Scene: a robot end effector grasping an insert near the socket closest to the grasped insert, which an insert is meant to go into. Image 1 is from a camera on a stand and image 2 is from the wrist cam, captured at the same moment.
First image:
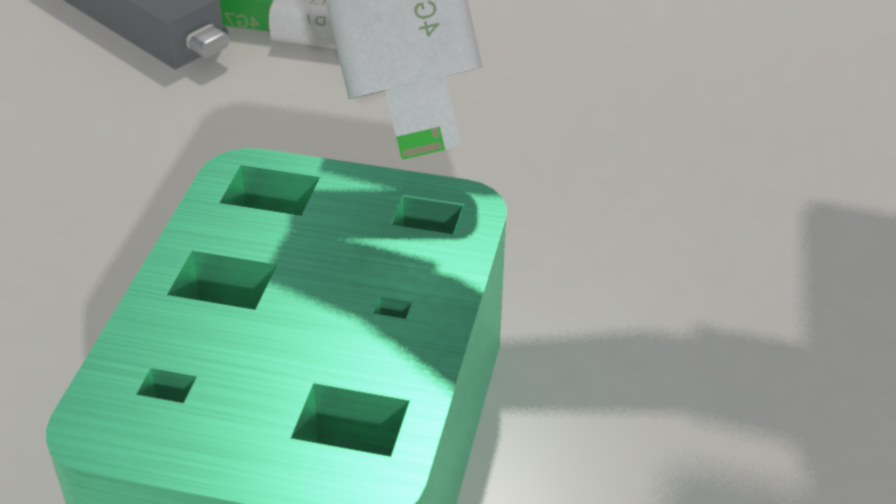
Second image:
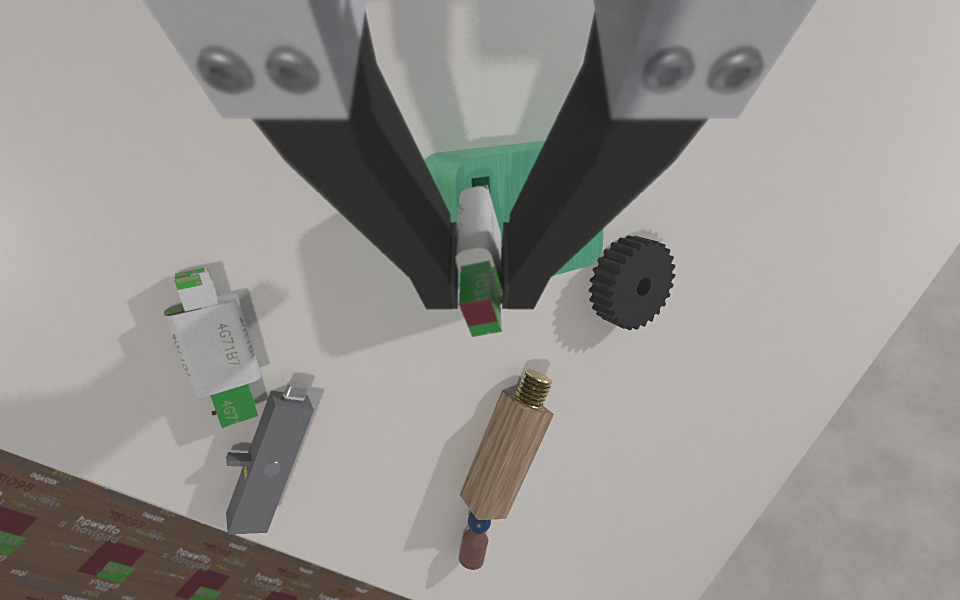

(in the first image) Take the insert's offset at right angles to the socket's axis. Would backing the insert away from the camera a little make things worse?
Yes
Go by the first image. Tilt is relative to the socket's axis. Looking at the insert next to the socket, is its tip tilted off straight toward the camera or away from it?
Its tip is tilted off toward the camera.
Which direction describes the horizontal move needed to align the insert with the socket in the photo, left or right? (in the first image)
Left
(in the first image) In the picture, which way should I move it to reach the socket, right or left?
left
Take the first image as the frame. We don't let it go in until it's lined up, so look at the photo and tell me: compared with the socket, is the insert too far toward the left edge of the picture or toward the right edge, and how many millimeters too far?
Toward the right edge, 0.7 mm
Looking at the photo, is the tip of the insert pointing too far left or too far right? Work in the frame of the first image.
It's pointing too far right.
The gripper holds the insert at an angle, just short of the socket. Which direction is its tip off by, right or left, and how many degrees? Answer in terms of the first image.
Right, 13 degrees
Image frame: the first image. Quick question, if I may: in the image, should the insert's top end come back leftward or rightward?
It should come back 13° rightward.
